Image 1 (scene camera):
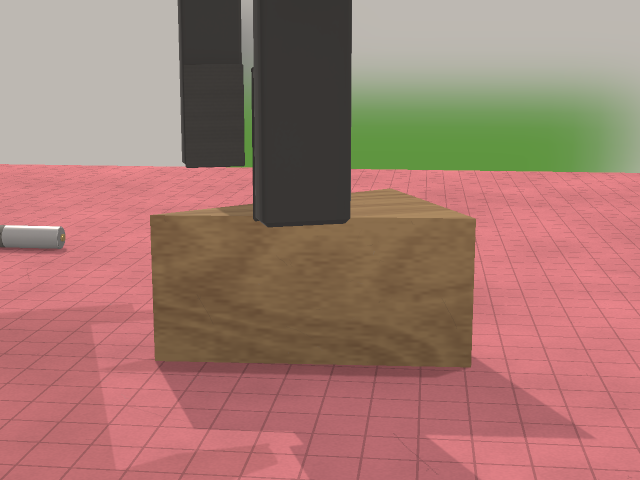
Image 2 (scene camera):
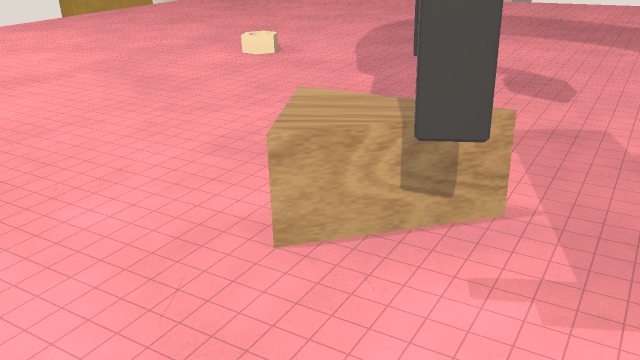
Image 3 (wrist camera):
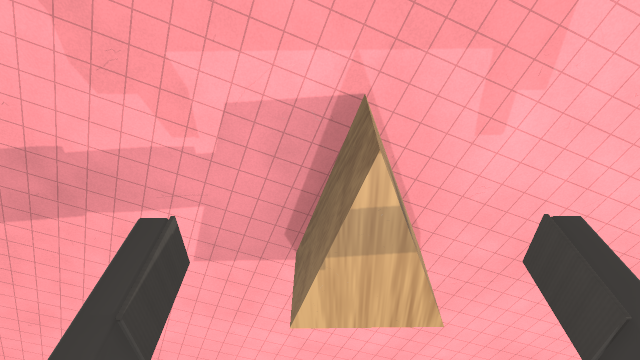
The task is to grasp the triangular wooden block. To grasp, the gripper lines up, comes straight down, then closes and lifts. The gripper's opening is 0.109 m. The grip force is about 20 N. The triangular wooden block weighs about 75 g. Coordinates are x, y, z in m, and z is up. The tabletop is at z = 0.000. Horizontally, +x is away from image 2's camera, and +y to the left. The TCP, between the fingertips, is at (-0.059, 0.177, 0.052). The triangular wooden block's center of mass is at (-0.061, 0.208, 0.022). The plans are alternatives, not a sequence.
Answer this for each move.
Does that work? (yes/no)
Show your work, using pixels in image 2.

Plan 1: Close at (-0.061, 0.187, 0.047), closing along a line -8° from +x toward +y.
Open fingertips: (417, 147) and (415, 66)
Their height above the table: 0.047 m
Way in: clear.
Between the pads: nothing. They close 0.003 m short of it.
Answer: no

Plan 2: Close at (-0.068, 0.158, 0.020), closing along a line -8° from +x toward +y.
Open fingertips: (512, 239) and (475, 126)
Their height above the table: 0.020 m
Way in: clear.
The fingers overlap it by 0.024 m from their tips.
Width at the pads: 0.012 m
Once gripped, the pads press on it about 20° from head-on.
Weight: about 75 g
Center of mass: (359, 161), 0.049 m horizontally from the middle of where it's gripped
The pads can hold that.
Answer: yes
